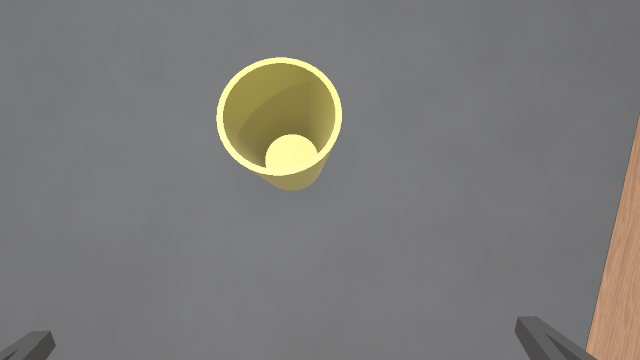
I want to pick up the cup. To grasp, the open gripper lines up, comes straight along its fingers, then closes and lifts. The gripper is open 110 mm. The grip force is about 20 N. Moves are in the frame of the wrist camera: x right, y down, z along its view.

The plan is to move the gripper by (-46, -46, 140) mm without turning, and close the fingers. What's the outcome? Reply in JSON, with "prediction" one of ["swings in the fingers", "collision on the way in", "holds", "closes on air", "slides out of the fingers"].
{"prediction": "collision on the way in"}
